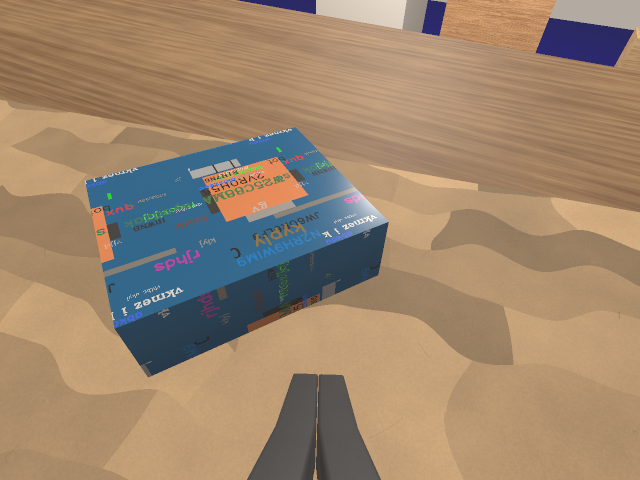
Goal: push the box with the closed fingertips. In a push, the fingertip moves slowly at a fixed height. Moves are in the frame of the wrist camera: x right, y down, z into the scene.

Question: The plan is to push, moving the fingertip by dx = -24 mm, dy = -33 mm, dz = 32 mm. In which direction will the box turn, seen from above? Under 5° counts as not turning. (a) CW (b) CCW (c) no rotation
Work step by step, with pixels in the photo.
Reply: The push goes from (317, 392) to (258, 277).
In the photo, it goes mostly up.
The center of mass is at (235, 229). Projected to the push's height, it's at (238, 246).
The push's line passes through the center of mass.
Pushing up, through the center of mass, slides it with almost no turn.
Answer: c
